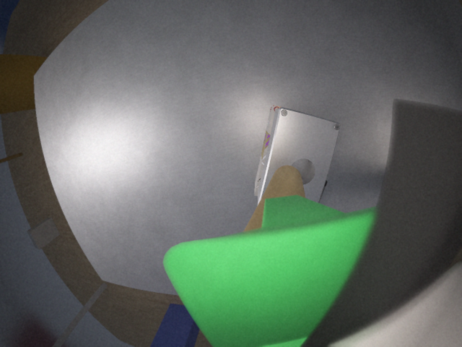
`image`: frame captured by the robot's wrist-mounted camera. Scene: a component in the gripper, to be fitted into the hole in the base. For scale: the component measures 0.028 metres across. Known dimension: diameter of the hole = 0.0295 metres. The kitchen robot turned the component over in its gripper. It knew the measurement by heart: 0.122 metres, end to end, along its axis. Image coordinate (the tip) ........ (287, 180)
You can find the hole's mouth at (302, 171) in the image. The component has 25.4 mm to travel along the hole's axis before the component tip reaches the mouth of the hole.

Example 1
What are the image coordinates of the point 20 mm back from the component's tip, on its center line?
(286, 185)
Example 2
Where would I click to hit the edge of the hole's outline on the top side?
(304, 158)
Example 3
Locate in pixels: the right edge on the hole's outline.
(315, 172)
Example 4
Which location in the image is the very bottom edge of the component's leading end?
(285, 194)
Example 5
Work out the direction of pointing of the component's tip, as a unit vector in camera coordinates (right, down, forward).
[0.32, -0.19, 0.93]
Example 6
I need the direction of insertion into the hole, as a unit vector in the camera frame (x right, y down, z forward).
[0.14, -0.30, 0.95]
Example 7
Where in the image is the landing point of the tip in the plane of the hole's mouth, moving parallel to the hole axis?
(283, 172)
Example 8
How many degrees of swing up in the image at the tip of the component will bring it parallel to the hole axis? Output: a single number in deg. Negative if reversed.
5
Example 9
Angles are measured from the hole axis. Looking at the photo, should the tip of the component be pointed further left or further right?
It should be pointed further left.
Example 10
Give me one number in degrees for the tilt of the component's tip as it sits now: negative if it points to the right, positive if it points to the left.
-11°
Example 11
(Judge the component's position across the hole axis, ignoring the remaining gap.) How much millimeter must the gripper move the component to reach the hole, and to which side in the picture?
21 mm to the right
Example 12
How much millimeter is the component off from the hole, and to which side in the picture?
21 mm to the left
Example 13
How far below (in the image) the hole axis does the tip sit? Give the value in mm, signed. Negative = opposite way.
1
